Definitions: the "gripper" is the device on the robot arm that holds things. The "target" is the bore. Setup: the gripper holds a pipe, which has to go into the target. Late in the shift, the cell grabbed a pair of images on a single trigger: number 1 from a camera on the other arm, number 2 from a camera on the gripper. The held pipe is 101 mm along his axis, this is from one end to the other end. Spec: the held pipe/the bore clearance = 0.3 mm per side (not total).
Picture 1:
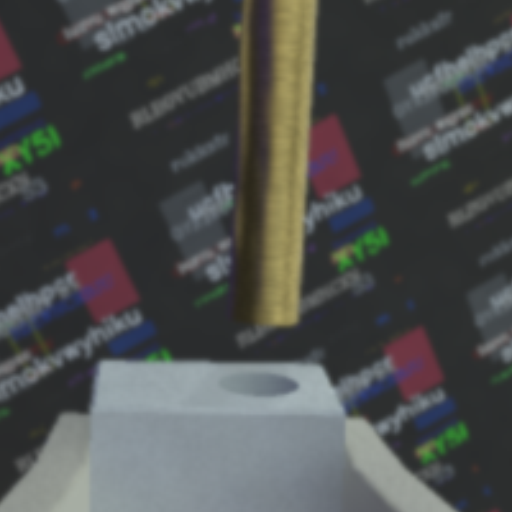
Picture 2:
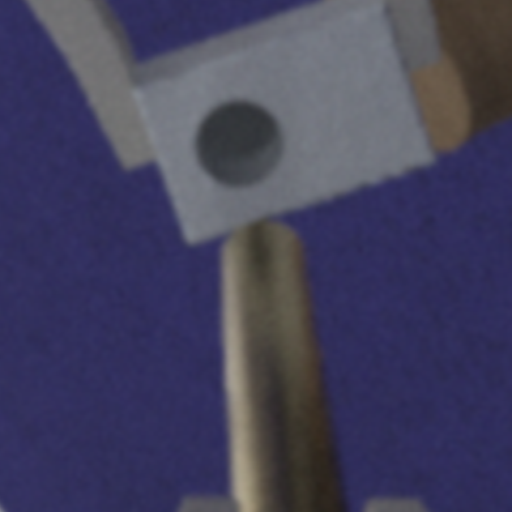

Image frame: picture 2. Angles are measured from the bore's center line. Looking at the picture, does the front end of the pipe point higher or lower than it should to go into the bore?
higher
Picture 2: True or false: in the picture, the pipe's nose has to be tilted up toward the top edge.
False
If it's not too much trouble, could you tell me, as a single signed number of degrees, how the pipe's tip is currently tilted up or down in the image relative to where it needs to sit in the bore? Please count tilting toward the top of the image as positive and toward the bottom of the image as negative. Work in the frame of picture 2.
+5°
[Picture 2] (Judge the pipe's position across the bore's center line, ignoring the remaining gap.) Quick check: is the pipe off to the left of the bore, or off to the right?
It's off to the right.
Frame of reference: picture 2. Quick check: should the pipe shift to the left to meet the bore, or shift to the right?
It should shift to the left.
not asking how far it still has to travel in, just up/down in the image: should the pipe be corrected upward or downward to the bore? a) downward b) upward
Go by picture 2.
b
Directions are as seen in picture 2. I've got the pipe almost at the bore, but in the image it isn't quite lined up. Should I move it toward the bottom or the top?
top
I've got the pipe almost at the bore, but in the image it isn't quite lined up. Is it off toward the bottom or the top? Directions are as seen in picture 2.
bottom
